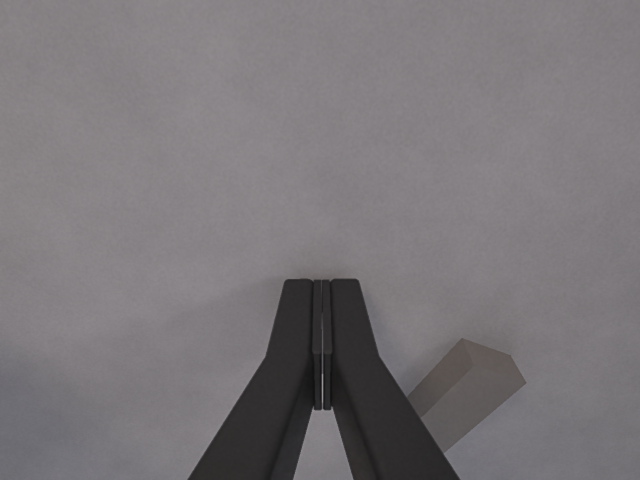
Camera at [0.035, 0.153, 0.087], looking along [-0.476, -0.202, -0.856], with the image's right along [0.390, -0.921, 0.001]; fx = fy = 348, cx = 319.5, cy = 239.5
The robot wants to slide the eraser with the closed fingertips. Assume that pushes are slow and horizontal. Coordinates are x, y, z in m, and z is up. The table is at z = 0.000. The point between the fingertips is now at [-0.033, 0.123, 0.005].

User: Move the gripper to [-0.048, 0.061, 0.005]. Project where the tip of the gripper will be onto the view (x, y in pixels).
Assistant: [461, 383]

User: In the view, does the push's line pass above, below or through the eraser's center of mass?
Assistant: Above it

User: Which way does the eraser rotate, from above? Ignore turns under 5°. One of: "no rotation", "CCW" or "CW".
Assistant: CW
